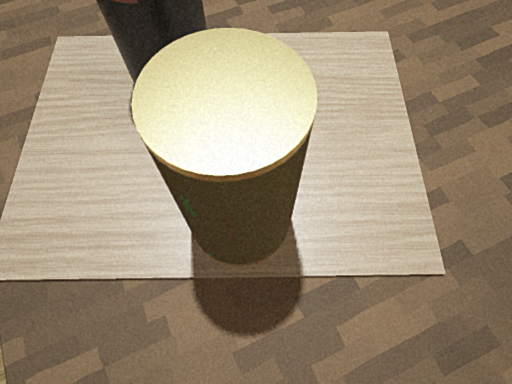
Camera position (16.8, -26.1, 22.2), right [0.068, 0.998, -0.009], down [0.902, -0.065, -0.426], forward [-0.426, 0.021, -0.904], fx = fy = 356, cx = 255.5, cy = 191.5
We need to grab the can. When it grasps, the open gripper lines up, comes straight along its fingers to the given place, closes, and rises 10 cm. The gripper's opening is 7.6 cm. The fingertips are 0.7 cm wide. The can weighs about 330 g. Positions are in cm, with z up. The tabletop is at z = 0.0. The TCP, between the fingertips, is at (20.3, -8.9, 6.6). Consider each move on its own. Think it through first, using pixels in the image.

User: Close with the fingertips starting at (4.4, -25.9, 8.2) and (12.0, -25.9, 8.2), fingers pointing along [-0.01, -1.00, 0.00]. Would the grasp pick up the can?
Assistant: Open fingertips: (246, 87) and (256, 229)
Their height above the table: 8.2 cm
Way in: clear.
The fingers overlap it by 2.4 cm from their tips.
Width at the pads: 6.3 cm
Once gripped, the pads press on it about 20° from head-on.
Weight: about 330 g
Center of mass: (235, 173)
The pads can hold that.
Answer: Yes.

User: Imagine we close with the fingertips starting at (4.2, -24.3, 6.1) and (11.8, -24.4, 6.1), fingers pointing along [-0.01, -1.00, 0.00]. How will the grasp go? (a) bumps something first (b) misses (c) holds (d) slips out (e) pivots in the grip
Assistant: Open fingertips: (275, 109) and (289, 238)
Their height above the table: 6.1 cm
Way in: clear.
The fingers overlap it by 0.9 cm from their tips.
They meet a corner or a slope.
That's too steep for friction to hold.
Answer: d

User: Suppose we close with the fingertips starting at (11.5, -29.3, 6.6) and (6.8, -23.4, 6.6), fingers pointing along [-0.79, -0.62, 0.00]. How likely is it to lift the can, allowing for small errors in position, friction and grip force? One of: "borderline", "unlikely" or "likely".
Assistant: Open fingertips: (181, 236) and (299, 141)
Their height above the table: 6.6 cm
Way in: clear.
The fingers overlap it by 2.3 cm from their tips.
Width at the pads: 6.1 cm
Once gripped, the pads press on it about 20° from head-on.
Weight: about 330 g
Center of mass: (235, 173)
The pads can hold that.
Answer: likely
